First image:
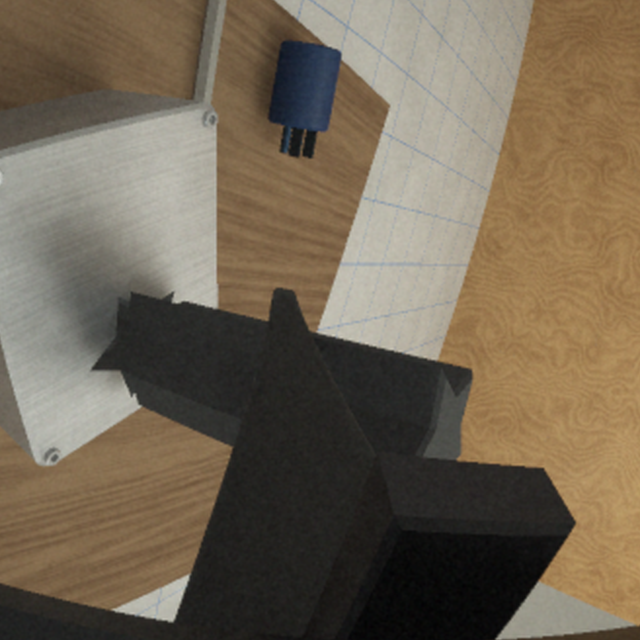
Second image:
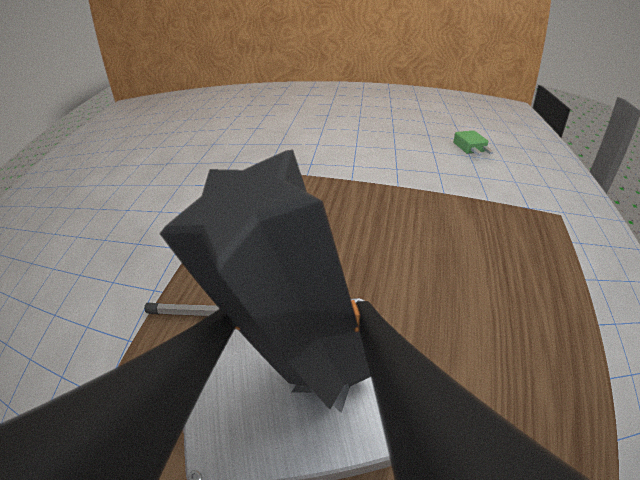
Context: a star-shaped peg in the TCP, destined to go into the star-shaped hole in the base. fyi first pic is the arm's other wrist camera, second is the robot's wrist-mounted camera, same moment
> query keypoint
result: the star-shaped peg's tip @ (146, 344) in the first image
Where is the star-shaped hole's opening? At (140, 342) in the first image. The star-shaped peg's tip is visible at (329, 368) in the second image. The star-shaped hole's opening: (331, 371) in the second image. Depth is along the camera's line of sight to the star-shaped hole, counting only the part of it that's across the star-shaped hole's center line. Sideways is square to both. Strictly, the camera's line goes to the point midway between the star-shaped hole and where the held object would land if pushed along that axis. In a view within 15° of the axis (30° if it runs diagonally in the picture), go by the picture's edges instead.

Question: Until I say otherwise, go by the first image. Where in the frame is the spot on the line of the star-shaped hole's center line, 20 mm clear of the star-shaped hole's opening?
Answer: (181, 365)

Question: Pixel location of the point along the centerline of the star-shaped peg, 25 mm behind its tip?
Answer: (199, 362)

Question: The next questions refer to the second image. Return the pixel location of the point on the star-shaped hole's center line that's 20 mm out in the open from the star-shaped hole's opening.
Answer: (330, 353)

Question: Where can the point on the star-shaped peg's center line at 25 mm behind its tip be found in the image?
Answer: (317, 347)

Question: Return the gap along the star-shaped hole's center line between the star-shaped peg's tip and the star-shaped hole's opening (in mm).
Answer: 3.5

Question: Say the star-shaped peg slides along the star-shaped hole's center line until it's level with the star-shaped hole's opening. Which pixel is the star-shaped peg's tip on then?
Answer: (329, 371)

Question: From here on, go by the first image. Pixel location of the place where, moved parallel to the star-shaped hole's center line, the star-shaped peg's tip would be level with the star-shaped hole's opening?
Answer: (140, 340)

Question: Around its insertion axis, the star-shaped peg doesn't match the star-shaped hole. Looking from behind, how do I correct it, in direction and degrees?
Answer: Counter-clockwise by 11.5°

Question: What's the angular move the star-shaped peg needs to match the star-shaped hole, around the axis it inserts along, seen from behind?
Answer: 11.5 degrees counterclockwise

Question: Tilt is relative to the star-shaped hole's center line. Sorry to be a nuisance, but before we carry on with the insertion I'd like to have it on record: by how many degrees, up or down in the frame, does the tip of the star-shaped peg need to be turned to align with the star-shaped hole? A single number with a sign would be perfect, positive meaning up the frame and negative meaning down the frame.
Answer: +7.3°

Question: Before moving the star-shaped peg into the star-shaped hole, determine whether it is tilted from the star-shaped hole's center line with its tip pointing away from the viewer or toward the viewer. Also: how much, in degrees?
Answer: 8.0 degrees away

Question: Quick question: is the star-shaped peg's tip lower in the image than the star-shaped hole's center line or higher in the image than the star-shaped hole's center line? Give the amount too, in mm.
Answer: 0.4 mm higher
